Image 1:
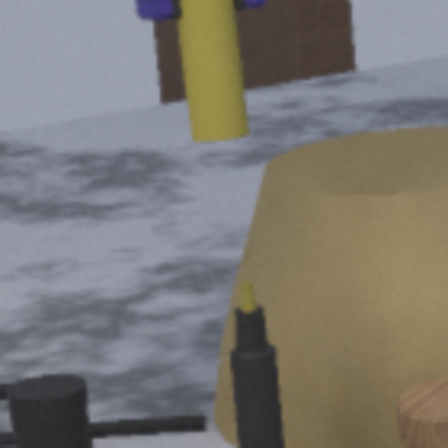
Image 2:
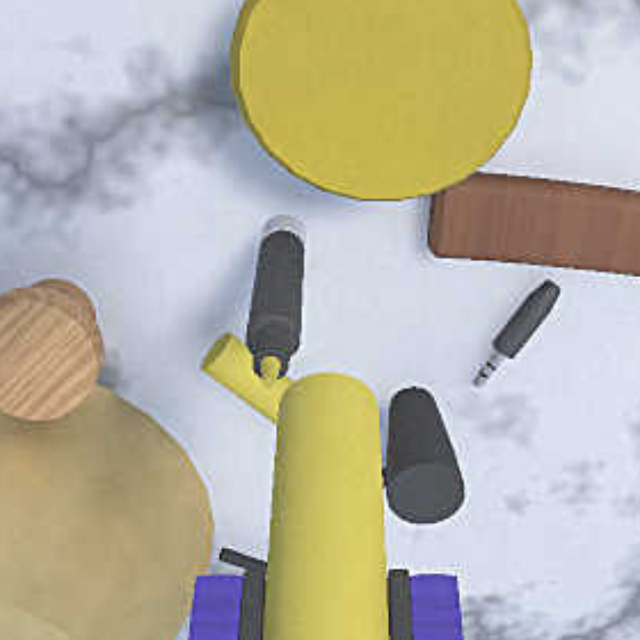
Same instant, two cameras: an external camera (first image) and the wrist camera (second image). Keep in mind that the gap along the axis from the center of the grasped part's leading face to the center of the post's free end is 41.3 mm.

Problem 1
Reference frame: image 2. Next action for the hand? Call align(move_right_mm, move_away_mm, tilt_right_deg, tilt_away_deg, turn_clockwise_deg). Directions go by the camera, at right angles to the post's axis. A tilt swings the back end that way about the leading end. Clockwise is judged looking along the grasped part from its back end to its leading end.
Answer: align(-9.5, 22.1, 0, -8, 0)
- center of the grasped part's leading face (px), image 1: (221,138)
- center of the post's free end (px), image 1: (246,282)
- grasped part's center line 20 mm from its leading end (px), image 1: (210,51)
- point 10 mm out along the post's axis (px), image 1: (242,243)
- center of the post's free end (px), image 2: (268,383)
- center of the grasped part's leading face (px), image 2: (328,409)
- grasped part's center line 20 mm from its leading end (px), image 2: (327,523)
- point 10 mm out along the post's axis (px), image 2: (266,412)
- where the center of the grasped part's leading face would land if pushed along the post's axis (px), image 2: (326,279)
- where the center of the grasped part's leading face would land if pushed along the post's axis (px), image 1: (237,311)
